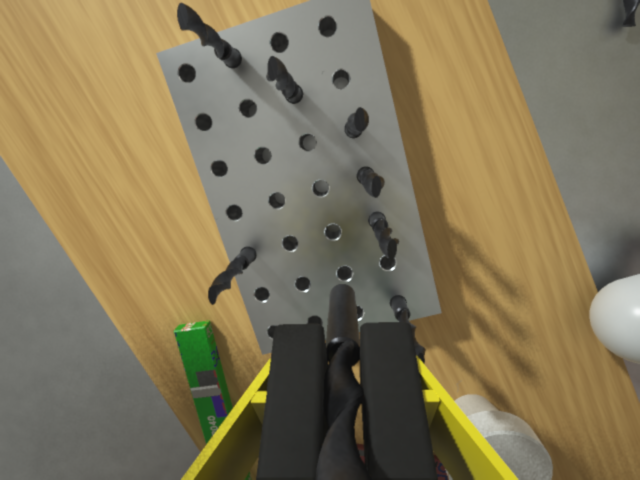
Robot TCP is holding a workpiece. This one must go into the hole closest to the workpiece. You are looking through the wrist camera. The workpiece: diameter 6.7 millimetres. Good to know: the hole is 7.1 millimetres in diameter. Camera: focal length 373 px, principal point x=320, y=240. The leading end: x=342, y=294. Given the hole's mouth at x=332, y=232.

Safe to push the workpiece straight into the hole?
Not yet. Move the workpiece 4 mm left and 1 mm up in the image. Then slide it straight in.

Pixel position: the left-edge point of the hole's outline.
x=325, y=232

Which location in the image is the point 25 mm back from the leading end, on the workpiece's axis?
x=342, y=343

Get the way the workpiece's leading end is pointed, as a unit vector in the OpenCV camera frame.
[0.05, -0.23, 0.97]

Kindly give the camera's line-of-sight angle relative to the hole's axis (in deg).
12

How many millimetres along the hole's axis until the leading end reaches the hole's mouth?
Can't tell exactly when looking along the axis: about 65 to 83 mm. A side view would help.

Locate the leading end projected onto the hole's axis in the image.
x=327, y=289

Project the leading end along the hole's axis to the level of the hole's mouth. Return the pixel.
x=341, y=235

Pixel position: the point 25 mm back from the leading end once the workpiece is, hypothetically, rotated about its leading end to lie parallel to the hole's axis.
x=342, y=343
